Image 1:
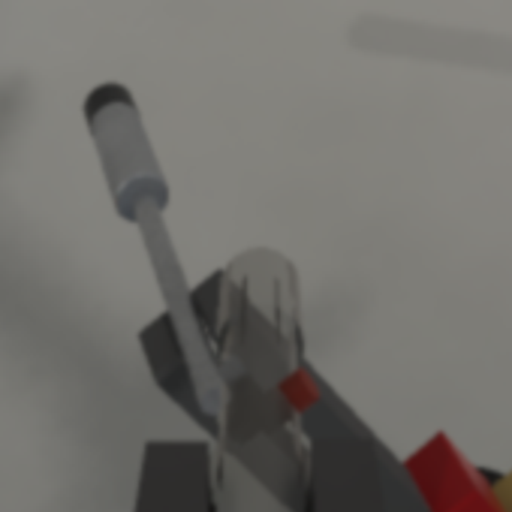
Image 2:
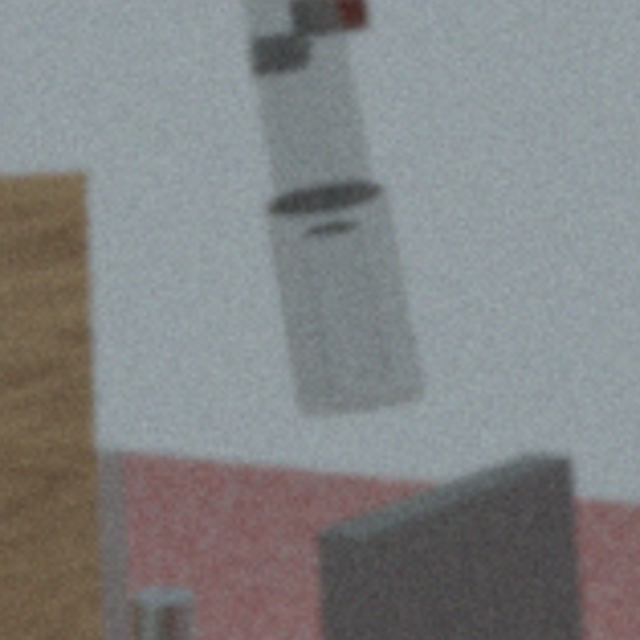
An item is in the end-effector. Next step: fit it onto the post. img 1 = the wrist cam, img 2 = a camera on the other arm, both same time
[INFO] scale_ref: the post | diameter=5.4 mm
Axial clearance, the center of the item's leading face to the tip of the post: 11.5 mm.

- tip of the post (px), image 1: [215, 401]
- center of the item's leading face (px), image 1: [260, 285]
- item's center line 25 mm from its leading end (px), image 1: [260, 359]
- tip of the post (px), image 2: [163, 595]
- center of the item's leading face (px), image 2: [362, 405]
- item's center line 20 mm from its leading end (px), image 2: [327, 209]
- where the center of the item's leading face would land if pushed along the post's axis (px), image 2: [367, 522]
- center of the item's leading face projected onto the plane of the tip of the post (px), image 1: [241, 245]
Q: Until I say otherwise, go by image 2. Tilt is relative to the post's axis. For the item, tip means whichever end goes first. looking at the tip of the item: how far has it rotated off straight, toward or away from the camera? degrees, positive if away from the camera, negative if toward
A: -18°
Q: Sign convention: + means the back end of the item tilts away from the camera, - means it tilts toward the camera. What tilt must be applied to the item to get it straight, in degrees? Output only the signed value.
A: -18
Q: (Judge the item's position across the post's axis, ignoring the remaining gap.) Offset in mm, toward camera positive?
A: -22.9 mm
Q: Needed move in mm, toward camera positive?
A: 22.9 mm
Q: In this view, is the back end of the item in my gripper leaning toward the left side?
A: Yes
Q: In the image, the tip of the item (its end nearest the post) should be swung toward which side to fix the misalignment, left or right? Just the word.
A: left
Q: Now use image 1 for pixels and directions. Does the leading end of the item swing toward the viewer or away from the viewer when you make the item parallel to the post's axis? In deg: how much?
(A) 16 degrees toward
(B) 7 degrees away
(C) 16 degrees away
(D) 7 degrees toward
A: A
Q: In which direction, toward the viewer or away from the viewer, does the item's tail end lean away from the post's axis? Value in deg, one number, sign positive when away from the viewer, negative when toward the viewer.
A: -16
